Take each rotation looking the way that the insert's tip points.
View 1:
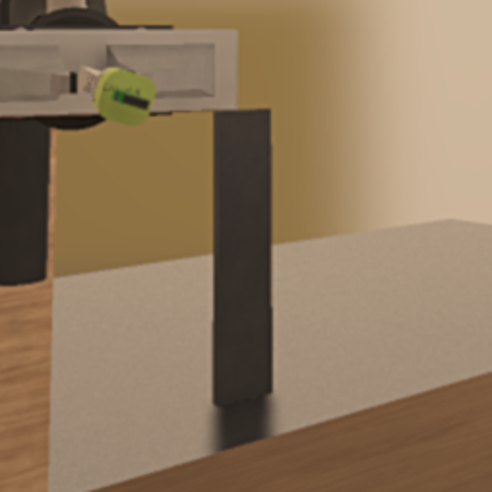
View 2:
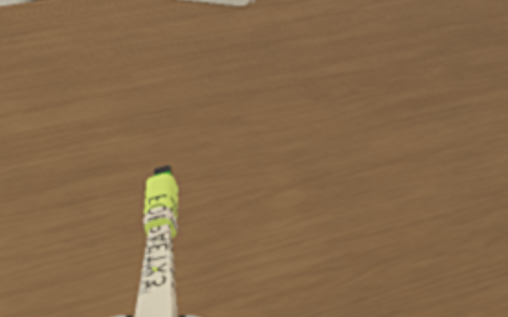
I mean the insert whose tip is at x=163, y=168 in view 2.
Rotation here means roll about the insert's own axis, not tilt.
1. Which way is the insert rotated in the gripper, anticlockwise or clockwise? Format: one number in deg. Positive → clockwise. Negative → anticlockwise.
-18
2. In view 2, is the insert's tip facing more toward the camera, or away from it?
away
